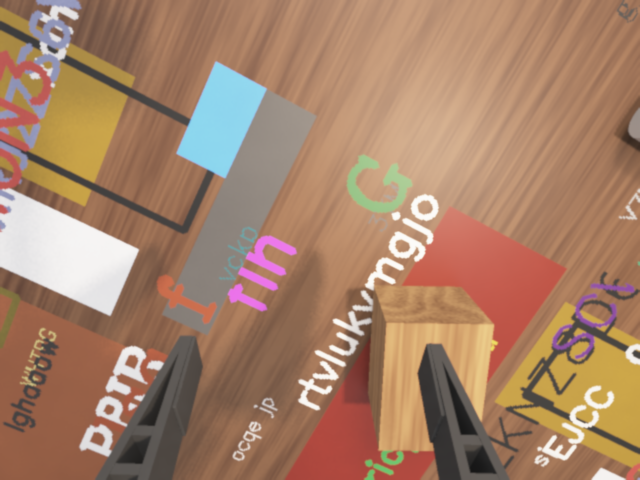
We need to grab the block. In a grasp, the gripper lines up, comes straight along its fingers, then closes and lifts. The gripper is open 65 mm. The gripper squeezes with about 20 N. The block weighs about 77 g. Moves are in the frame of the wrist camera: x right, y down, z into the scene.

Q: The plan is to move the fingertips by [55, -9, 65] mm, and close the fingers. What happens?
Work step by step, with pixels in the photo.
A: Open fingertips: [364, 293] and [511, 298]
Their height above the table: 33 mm
Way in: clear.
The fingers overlap it by 16 mm from their tips.
Width at the pads: 45 mm
Once gripped, the pads press on it head-on.
Weight: about 77 g
Center of mass: [422, 363]
The pads can hold that.
Answer: It's held firmly, and lifts cleanly.

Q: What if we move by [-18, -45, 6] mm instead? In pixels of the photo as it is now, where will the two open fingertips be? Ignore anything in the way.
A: [146, 199] and [358, 206]

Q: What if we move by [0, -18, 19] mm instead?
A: [215, 282] and [408, 289]

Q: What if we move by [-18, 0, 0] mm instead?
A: [137, 353] and [359, 359]

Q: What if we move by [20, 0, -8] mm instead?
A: [264, 359] and [499, 366]
